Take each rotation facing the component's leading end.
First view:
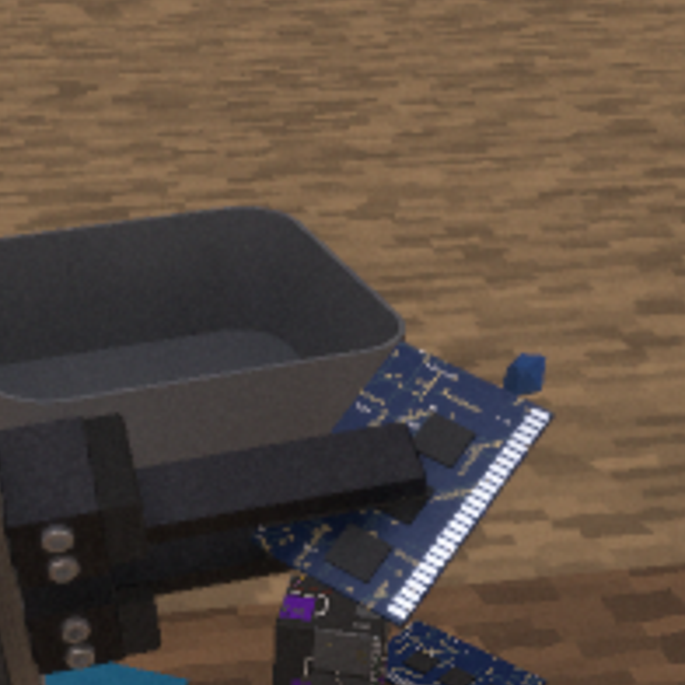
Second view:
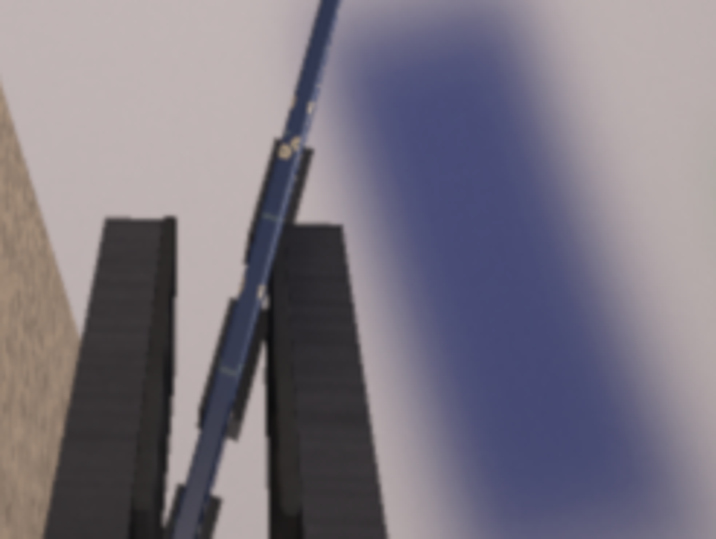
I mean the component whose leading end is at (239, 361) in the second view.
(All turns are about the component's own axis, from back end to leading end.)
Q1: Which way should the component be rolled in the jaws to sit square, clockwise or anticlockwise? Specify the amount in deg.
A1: 15° clockwise
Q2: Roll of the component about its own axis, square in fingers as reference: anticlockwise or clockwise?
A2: Anticlockwise
